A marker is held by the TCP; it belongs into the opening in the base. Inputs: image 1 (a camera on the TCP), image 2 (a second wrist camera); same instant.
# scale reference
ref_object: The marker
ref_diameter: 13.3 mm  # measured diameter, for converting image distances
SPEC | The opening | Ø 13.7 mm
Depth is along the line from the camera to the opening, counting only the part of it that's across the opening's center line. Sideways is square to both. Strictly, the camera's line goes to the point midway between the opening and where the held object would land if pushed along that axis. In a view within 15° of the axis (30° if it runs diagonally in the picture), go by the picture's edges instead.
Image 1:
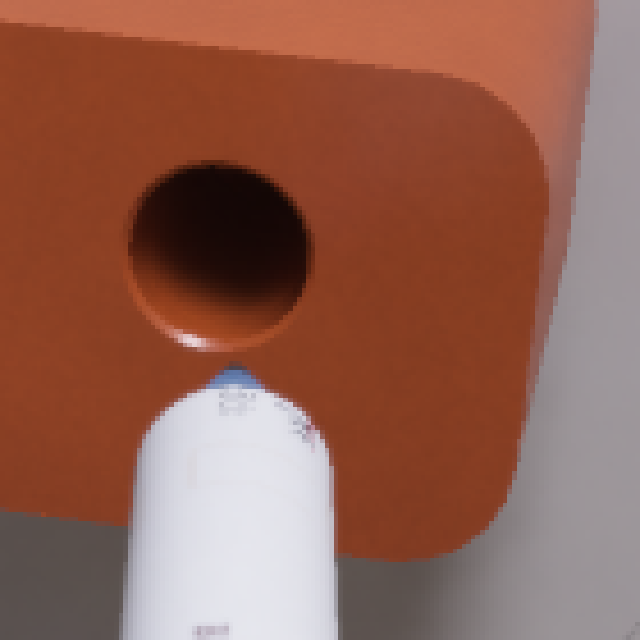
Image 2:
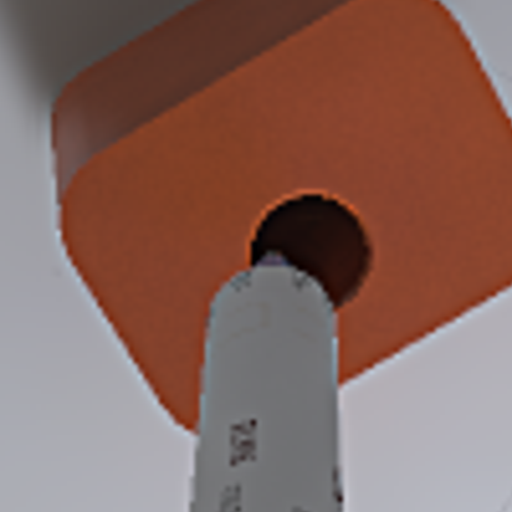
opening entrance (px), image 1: (217, 257)
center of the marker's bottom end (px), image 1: (235, 371)
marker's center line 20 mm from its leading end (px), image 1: (233, 471)
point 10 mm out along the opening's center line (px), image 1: (195, 301)
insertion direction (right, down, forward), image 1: [0.16, -0.48, 0.86]
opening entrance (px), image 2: (309, 254)
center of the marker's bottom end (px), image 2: (273, 256)
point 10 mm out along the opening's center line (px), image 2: (320, 276)
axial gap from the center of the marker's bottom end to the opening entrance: 10.3 mm
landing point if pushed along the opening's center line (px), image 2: (264, 234)
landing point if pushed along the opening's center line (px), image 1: (256, 323)
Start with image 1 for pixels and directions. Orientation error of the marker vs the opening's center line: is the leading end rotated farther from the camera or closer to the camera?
farther
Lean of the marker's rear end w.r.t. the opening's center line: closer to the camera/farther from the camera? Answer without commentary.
closer
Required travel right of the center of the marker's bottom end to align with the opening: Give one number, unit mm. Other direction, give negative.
-4.7
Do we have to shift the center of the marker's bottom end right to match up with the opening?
no
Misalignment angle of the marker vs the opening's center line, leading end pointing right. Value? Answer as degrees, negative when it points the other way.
-7
